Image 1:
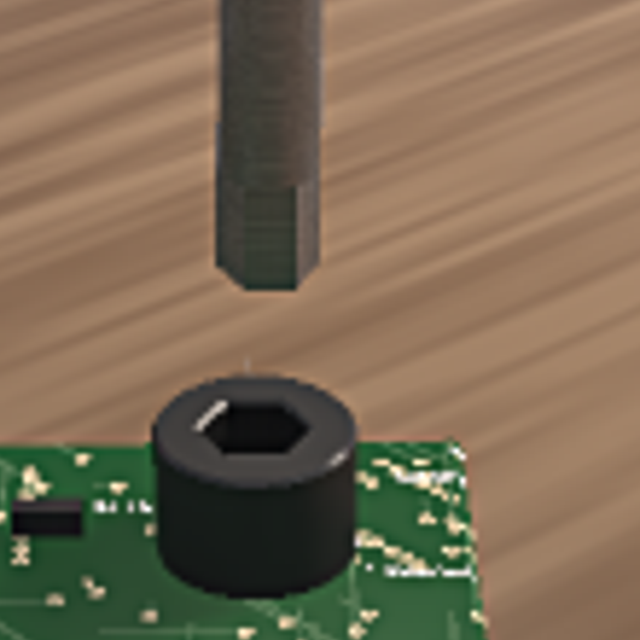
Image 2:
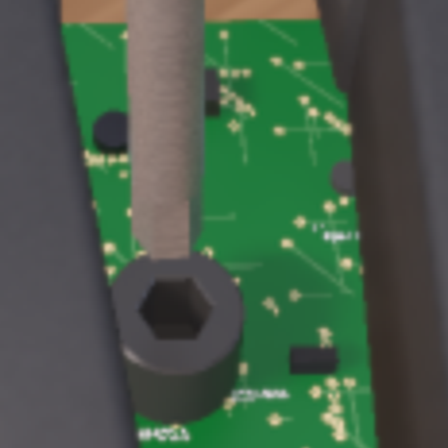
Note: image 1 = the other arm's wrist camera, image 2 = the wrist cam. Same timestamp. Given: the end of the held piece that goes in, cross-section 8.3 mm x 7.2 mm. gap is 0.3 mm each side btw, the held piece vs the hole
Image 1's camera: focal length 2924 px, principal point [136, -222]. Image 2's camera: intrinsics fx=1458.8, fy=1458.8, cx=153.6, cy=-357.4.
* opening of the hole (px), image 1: [254, 426]
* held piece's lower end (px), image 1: [267, 270]
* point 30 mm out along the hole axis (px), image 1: [247, 95]
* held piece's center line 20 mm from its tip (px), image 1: [270, 51]
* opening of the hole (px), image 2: [175, 306]
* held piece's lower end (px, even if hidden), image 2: [167, 235]
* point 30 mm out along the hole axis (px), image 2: [182, 145]
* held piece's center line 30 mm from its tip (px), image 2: [165, 45]
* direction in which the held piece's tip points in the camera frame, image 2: [0.01, 0.87, 0.49]
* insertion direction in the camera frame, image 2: [-0.02, 0.84, 0.54]
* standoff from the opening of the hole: 14 mm
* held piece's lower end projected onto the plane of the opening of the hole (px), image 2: [165, 308]
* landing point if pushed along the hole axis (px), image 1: [270, 424]
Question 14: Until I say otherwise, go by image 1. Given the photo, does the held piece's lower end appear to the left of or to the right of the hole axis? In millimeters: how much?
right, 1 mm
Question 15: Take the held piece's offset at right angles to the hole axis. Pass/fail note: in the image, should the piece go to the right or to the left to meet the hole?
To the left
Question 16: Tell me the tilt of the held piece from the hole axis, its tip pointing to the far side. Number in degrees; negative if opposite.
+3.3
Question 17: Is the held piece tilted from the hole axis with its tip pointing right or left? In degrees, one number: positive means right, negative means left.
-1.5
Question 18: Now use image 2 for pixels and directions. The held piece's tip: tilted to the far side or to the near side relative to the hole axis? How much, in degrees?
near side, 3.2°
